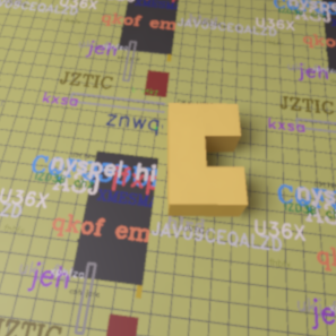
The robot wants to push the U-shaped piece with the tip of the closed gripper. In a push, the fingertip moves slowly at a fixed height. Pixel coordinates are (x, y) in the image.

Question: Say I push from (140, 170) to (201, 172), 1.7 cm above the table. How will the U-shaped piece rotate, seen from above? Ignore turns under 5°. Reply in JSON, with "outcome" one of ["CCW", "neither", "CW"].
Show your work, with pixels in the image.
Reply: In the image, it goes mostly right.
The center of mass is at (200, 158).
The push's line passes below the center of mass.
Pushing right, below the center of mass, turns it counterclockwise.
Answer: {"outcome": "CCW"}
